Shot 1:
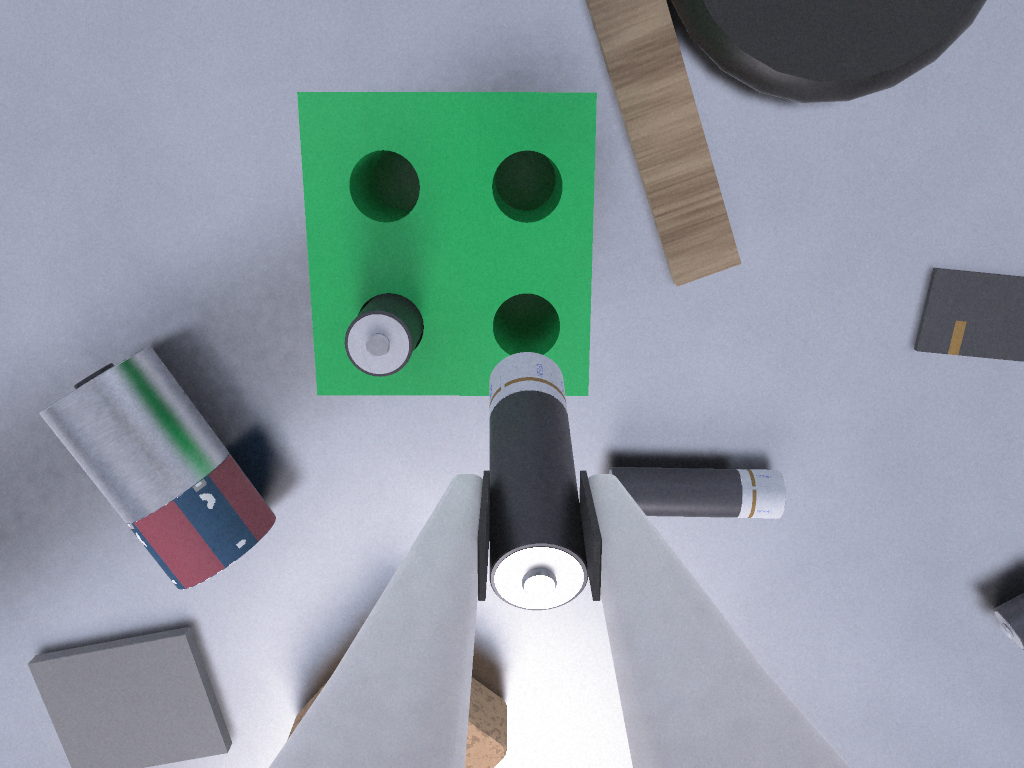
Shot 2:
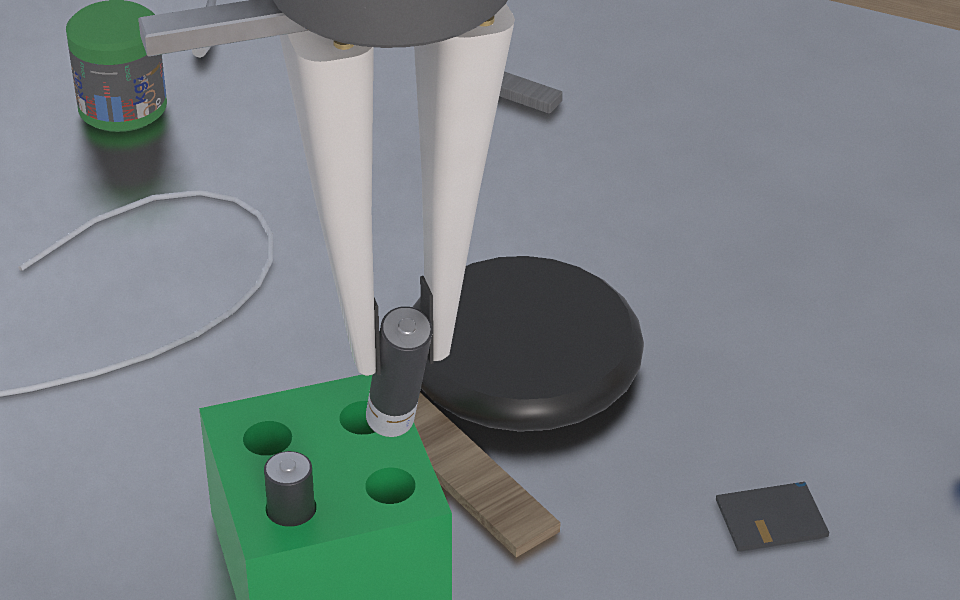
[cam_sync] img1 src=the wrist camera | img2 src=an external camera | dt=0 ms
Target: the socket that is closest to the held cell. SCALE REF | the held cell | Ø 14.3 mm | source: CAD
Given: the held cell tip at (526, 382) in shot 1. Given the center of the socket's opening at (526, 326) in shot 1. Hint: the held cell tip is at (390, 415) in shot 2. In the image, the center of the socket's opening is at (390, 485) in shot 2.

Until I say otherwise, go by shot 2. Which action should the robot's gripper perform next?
Tilt the held cell's tail end 6° to the left and 17° further from the camera, pivoting on its leading end. Shift the held cell 3.6 mm further from the camera. Then guide it straight in.
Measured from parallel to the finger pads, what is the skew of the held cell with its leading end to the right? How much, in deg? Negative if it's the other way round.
-1
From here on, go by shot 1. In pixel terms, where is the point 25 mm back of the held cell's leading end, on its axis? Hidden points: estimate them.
(531, 466)
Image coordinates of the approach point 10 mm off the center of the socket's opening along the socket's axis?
(527, 336)
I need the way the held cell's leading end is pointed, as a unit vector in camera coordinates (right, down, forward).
[-0.02, -0.57, 0.82]
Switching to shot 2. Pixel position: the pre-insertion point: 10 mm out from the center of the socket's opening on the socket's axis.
(389, 462)
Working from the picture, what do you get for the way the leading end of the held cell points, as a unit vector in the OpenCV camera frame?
[-0.13, 0.53, 0.84]
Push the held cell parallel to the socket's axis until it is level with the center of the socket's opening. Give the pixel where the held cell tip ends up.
(392, 494)
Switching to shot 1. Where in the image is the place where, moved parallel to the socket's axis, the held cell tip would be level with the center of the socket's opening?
(524, 342)
